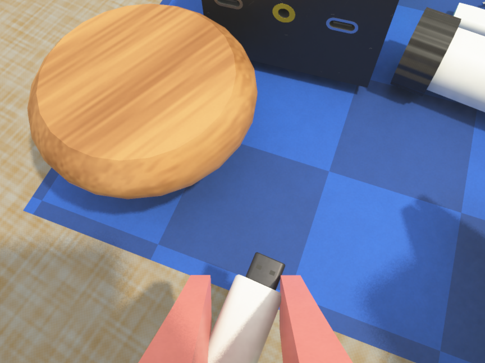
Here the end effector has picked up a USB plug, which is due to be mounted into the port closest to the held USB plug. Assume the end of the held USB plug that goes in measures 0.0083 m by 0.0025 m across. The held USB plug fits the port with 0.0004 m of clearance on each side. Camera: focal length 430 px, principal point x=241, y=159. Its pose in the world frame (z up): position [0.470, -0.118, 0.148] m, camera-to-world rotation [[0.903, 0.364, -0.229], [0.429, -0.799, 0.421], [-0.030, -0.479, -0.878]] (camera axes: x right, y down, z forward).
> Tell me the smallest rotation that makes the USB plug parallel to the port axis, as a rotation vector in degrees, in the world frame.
[-9, -1, 6]

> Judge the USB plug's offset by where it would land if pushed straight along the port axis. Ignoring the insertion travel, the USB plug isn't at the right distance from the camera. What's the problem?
It's too close to the camera.

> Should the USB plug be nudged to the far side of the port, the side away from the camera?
Yes

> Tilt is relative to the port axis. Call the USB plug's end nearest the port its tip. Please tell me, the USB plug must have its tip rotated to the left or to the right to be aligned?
To the left.

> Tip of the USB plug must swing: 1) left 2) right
1

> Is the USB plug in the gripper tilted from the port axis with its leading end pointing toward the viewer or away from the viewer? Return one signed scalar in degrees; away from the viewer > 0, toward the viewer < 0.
-9.5

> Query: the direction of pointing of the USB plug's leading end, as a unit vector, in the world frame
[-0.02, 0.99, 0.16]

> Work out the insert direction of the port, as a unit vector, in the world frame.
[-0.12, 0.99, 0.00]

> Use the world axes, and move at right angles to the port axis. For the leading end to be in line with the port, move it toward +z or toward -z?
-z
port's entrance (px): x=342, y=25
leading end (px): x=270, y=258
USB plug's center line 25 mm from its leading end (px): x=231, y=355
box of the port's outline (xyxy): [329, 20, 354, 30]
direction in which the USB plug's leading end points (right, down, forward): [0.40, -0.87, 0.28]
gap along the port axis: 88 mm
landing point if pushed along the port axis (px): x=343, y=19
